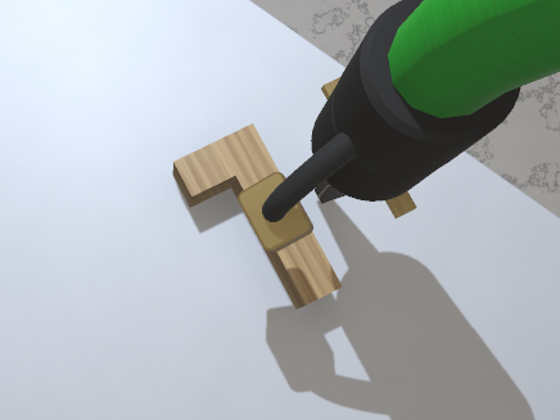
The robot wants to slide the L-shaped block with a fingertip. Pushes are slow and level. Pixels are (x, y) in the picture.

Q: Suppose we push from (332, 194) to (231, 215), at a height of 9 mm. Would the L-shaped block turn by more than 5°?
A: No
